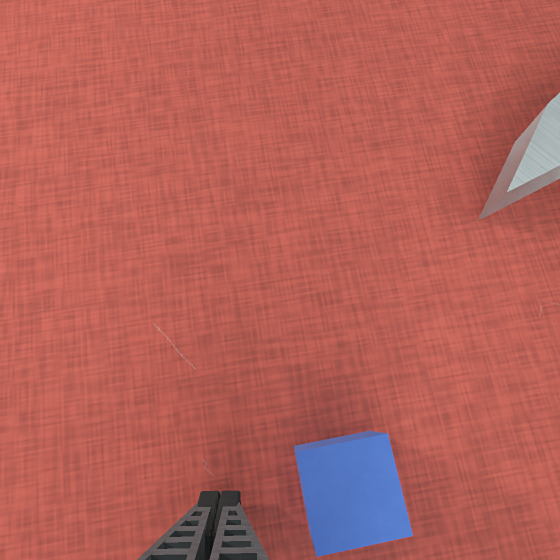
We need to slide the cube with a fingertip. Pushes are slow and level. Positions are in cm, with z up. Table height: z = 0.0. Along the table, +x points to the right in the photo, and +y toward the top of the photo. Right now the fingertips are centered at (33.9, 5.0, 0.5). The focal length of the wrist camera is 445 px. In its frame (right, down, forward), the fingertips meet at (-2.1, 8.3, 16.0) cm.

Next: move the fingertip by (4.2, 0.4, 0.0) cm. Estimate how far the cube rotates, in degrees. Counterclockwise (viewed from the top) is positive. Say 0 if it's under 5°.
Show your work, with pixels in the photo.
The push goes from (221, 509) to (338, 498).
In the photo, it goes mostly right.
The center of mass is at (346, 485). Projected to the push's height, it's at (342, 481).
The push's line passes below the center of mass.
Pushing right, below the center of mass, turns it counterclockwise.
Answer: 39
